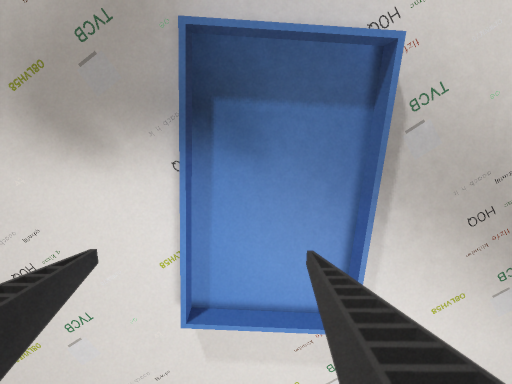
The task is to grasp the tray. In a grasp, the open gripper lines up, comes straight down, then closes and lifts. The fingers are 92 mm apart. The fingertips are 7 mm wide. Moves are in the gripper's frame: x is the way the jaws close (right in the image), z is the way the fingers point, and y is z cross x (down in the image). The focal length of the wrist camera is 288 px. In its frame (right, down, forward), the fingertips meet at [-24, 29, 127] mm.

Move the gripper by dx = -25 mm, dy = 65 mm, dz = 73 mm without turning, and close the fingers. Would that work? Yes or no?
Yes
